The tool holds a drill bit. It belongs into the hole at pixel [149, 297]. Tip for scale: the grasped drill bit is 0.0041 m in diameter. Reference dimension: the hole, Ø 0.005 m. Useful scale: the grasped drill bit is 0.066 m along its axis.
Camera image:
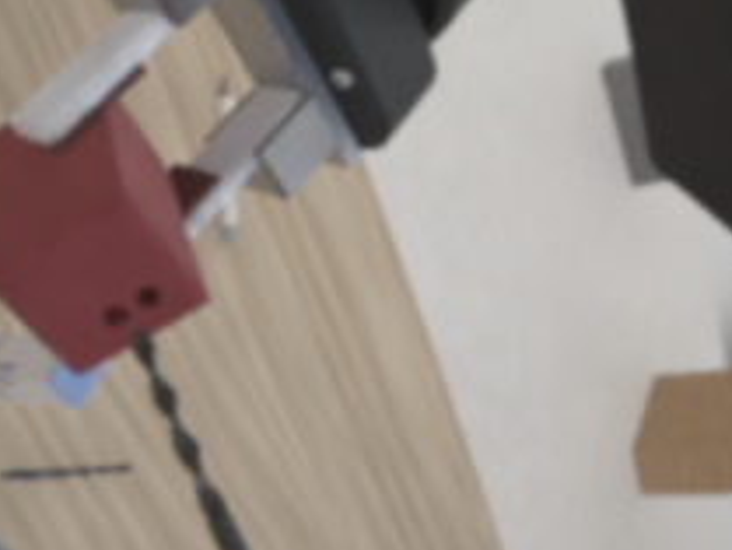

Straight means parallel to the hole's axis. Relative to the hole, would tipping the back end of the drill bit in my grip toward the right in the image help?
No
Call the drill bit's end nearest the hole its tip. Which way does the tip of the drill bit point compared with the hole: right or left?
Left
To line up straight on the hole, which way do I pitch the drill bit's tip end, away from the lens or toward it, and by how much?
Away from the lens, 14°
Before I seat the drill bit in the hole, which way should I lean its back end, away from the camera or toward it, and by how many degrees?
Toward the camera, by 14 degrees.
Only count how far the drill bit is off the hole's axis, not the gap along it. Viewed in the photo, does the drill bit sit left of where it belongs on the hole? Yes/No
Yes
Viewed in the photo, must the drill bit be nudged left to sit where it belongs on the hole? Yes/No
No
